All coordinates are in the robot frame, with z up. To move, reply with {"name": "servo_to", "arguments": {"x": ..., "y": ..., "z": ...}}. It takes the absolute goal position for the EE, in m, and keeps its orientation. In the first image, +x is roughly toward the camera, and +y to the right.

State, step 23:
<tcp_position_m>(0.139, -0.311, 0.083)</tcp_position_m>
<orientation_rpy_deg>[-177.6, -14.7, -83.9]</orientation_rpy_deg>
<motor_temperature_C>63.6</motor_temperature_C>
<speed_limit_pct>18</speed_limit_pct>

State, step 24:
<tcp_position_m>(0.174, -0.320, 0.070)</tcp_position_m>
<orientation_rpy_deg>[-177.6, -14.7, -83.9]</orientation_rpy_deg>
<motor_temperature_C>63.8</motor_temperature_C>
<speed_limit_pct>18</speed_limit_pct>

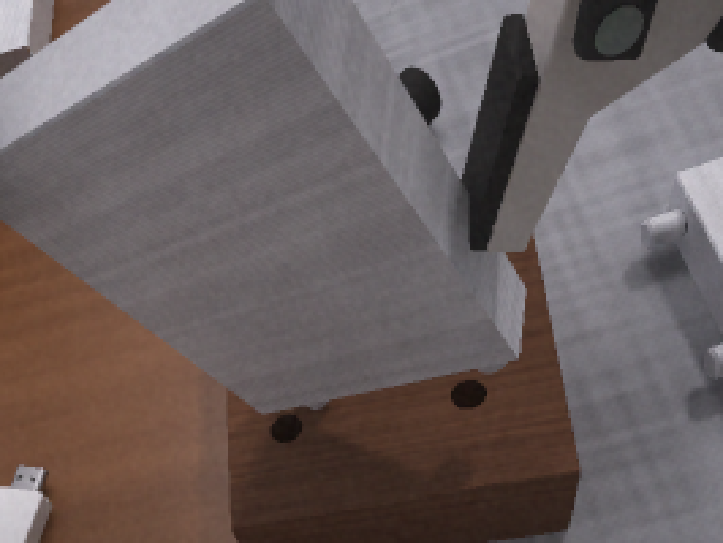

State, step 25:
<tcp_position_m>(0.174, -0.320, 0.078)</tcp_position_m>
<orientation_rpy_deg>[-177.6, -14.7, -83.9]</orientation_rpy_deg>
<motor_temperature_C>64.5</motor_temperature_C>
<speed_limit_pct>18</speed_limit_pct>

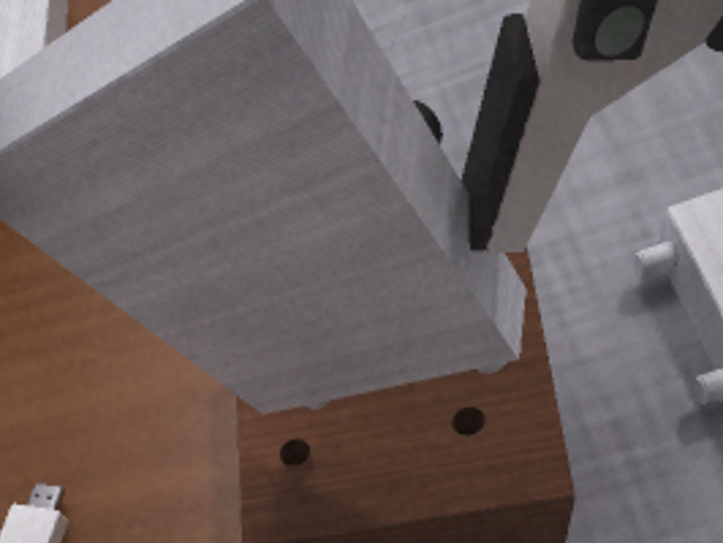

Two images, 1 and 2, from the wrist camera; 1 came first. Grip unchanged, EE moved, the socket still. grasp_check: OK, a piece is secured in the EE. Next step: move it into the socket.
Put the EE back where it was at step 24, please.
{"name": "servo_to", "arguments": {"x": 0.174, "y": -0.320, "z": 0.070}}

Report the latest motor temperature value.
64.5 C
